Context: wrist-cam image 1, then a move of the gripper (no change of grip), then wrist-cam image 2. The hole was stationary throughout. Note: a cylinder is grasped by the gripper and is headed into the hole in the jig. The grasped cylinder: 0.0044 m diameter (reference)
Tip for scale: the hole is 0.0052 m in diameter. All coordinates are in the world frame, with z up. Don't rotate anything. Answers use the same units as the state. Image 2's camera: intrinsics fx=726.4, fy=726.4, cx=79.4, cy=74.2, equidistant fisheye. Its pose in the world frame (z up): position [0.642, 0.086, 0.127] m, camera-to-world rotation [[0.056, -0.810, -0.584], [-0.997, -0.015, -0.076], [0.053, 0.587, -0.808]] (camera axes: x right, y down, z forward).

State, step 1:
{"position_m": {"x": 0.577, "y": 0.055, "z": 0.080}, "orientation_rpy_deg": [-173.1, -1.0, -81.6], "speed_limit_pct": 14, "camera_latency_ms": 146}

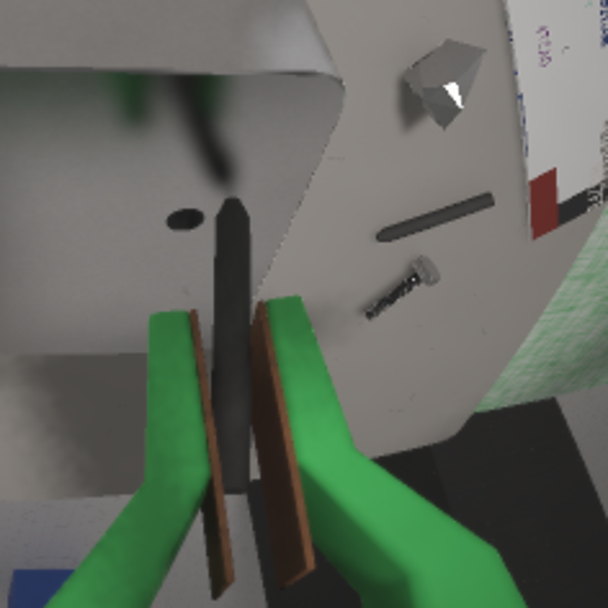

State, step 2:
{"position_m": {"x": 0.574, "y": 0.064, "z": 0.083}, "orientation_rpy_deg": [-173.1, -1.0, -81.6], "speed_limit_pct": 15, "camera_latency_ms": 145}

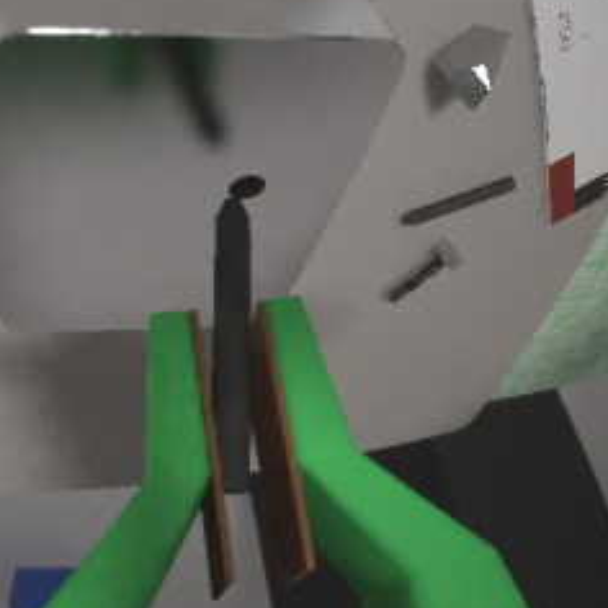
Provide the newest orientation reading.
[-173.1, -1.0, -81.6]
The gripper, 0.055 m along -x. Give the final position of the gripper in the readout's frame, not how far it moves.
{"x": 0.519, "y": 0.064, "z": 0.083}
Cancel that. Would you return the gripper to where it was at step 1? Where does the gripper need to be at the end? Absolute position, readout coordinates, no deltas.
{"x": 0.577, "y": 0.055, "z": 0.080}
